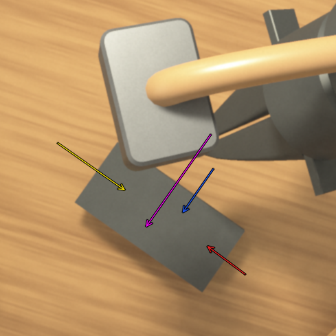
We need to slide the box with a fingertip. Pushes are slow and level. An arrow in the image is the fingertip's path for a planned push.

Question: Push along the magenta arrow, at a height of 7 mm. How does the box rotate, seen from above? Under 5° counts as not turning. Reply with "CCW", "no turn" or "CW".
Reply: CCW
